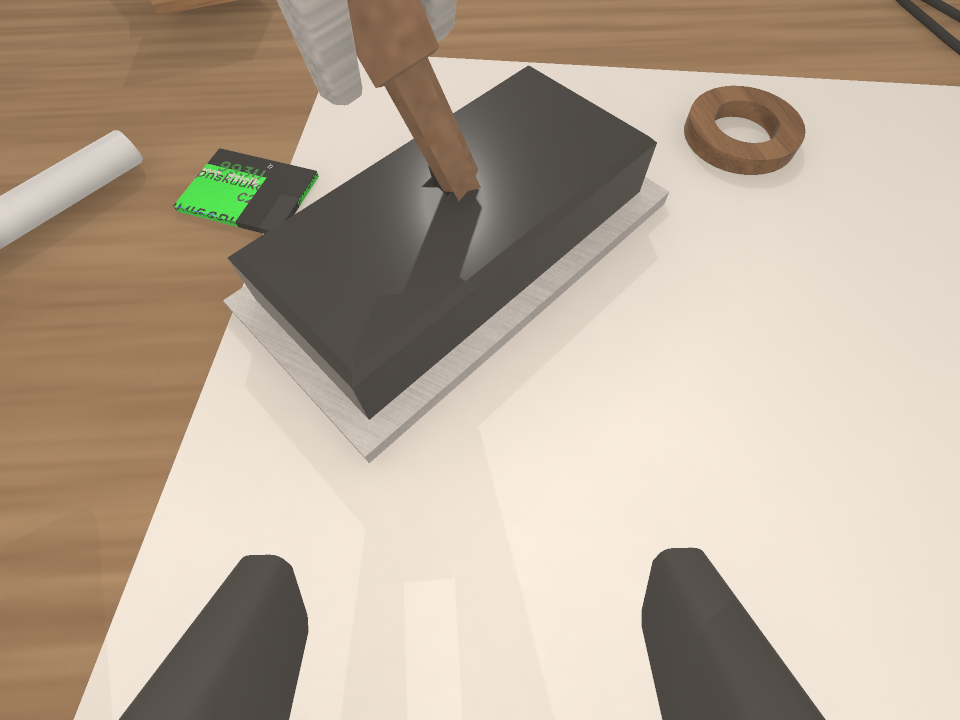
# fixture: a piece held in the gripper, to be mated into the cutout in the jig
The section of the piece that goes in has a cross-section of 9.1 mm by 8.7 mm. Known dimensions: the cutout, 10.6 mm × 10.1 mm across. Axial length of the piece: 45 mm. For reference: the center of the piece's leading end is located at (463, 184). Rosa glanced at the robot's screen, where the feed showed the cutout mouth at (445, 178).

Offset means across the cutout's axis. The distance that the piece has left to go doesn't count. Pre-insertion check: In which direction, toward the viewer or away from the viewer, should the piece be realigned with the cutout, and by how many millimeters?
Away from the viewer, 3.9 mm
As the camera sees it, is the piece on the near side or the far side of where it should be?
the near side
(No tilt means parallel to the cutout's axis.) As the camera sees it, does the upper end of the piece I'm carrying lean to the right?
No
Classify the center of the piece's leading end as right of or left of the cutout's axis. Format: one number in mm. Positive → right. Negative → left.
3.9
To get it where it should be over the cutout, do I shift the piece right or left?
left
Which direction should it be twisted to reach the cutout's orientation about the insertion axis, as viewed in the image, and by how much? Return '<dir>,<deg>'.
counterclockwise,20.6
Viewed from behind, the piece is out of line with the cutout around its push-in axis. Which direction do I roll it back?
Counterclockwise
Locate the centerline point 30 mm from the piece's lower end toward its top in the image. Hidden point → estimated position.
(401, 61)
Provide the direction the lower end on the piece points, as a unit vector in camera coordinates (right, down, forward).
[0.33, 0.41, 0.85]
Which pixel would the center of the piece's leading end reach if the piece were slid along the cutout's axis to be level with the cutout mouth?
(463, 189)
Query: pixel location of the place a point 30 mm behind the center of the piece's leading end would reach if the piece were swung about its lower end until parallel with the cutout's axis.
(457, 47)
